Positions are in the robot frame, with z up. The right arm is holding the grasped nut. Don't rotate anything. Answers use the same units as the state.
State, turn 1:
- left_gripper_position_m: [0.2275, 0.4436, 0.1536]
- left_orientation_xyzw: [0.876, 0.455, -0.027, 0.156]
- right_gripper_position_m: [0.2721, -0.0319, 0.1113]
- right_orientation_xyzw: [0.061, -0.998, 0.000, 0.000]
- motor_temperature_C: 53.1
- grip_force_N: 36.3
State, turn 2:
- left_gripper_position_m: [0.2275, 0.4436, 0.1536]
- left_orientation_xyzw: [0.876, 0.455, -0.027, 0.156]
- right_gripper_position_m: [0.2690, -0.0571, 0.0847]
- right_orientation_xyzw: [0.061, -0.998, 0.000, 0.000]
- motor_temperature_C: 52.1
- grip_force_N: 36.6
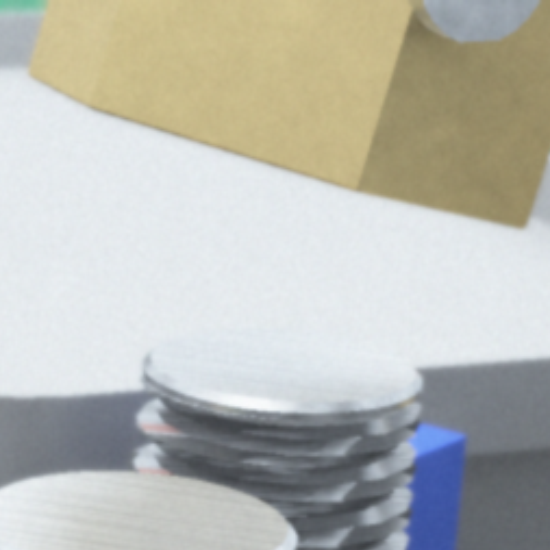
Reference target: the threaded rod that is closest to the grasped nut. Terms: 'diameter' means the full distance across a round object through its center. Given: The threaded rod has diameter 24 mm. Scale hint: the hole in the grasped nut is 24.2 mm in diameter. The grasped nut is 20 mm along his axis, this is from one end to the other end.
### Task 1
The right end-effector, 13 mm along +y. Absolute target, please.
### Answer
[0.2690, -0.0441, 0.0847]
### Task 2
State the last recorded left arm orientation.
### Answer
[0.876, 0.455, -0.027, 0.156]
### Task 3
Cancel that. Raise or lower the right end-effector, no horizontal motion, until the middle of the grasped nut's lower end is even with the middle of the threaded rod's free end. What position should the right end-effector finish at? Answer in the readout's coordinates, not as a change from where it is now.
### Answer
[0.2690, -0.0571, 0.0693]
